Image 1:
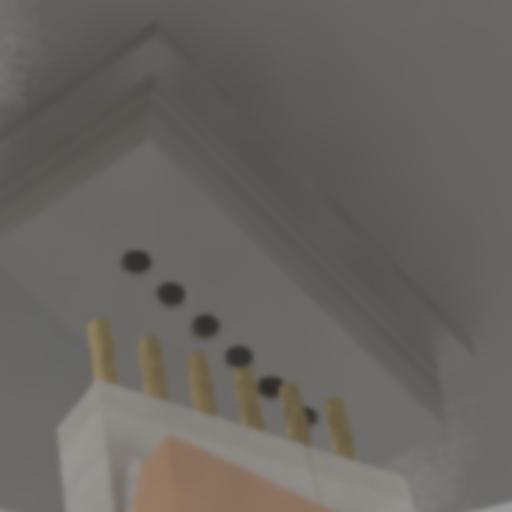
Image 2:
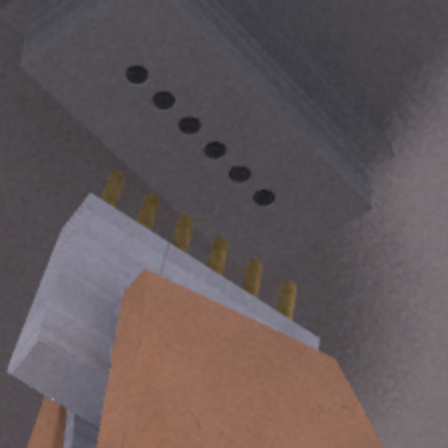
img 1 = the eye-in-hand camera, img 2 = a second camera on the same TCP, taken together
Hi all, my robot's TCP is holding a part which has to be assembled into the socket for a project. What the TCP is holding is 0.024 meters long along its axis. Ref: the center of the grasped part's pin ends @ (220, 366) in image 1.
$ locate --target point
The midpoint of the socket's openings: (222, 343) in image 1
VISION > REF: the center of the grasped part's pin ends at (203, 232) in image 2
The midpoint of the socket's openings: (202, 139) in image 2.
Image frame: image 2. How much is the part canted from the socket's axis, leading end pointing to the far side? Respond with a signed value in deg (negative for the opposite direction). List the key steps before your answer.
Leading end at (203, 232)
10 mm back along its center line: (184, 309)
If it were straight, that would be at (203, 321)
The difference has a component of 10.0 px to the near side
At about 9.22 px/mm, that's 10.0 / 9.22 = 1.1 mm
Its rear end leans asin(1.1 / 10) = 6° that way, so its leading end points to the far side
So: 6
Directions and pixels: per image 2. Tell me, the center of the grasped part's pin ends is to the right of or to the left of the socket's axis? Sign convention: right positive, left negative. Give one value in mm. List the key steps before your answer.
Leading end at (203, 232), socket at (202, 139)
Gap along the axis ≈ 7.0 mm
Pushed straight in, it lands at (203, 178)
Its miss has a component of 0.5 px right
Scale that way ≈ 11.44 px/mm
Offset = 0.5 / 11.44 = 0.0 mm
So: 0.0
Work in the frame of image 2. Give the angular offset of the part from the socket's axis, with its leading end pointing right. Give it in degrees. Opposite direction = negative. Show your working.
Leading end at (203, 232)
10 mm back along its center line: (184, 309)
If it were straight, that would be at (203, 321)
The difference has a component of 18.9 px left
At about 12.82 px/mm, that's 18.9 / 12.82 = 1.5 mm
Its rear end leans asin(1.5 / 10) = 9° that way, so its leading end points right
So: 9
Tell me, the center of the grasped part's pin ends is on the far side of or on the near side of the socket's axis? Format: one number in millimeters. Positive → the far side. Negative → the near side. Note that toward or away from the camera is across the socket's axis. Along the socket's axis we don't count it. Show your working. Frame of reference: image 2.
Image 2: leading end at (203, 232), socket at (202, 139)
Image 1: leading end at (220, 366), socket at (222, 343)
Let g be the gap along the axis, d the offset away from image 2's camera, and s the offset to the right in image 2
s ≈ 0.0 mm
In image 2 it looks 7.8 mm out along the axis: 0.63 g + 0.78 d = 7.8
In image 1 it looks 1.4 mm out along the axis: 0.67 g - 0.75 d + 0.01 s = 1.4
Solving: g = 7.0 mm, d = 4.4 mm
So: 4.4
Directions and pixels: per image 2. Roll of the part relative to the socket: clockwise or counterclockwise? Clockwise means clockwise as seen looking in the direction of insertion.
counterclockwise
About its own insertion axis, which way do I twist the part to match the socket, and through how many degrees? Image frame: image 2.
Clockwise, through 18 degrees.
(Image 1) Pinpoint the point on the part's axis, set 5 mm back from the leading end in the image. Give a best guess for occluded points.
(232, 429)
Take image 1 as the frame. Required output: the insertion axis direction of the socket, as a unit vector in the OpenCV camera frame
[0.00, -0.53, 0.85]
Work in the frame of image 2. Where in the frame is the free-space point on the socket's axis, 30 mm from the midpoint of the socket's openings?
(203, 416)
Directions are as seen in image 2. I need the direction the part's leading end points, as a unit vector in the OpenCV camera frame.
[0.15, -0.43, 0.89]
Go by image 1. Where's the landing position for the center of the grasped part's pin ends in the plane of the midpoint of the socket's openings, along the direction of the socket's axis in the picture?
(220, 292)
